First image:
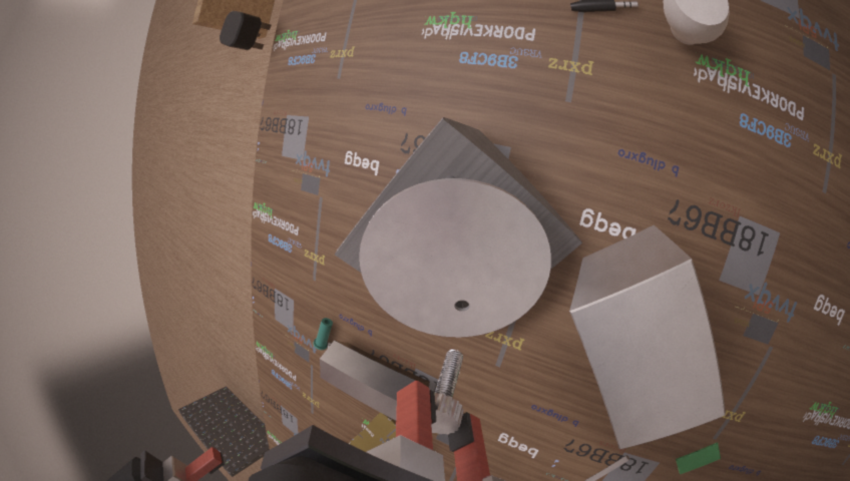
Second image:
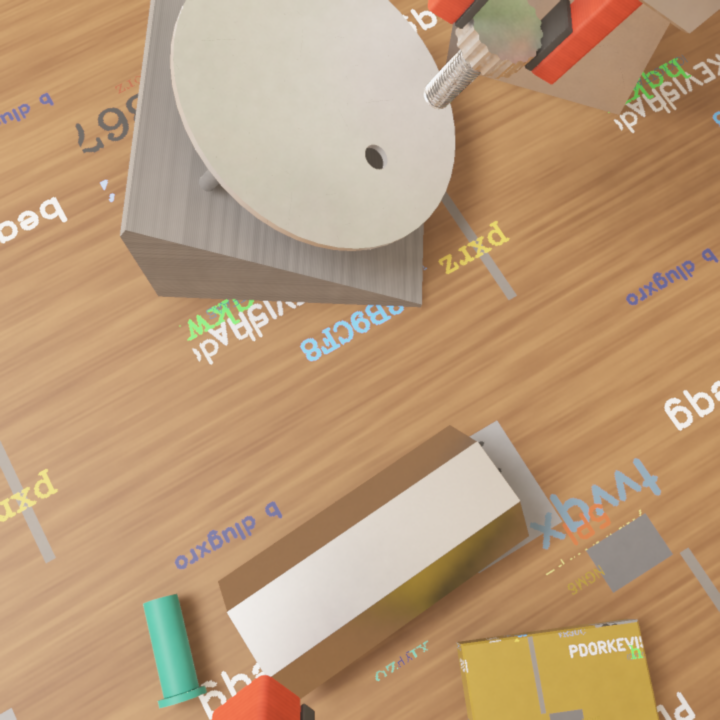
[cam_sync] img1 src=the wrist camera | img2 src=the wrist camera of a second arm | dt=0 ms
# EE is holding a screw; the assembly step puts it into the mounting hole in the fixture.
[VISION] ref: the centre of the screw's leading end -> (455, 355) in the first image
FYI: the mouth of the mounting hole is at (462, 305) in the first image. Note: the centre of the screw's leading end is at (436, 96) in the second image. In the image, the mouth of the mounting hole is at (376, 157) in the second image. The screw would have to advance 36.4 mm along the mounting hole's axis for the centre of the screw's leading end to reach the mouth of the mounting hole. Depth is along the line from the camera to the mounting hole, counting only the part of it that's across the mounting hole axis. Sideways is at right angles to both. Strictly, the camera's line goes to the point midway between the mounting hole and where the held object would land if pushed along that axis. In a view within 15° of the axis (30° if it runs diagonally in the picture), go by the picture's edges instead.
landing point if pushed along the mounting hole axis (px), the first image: (457, 302)

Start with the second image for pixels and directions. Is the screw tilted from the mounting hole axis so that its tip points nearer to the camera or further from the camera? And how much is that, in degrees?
9° further
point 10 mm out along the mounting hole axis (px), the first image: (461, 318)
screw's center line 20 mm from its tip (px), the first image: (445, 389)
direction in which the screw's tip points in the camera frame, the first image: [0.27, -0.48, 0.84]
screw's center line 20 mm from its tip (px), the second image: (472, 59)
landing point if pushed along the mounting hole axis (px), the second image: (366, 152)
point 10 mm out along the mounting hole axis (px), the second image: (393, 143)

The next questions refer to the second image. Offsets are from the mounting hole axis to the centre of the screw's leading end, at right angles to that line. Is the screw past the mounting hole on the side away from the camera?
No
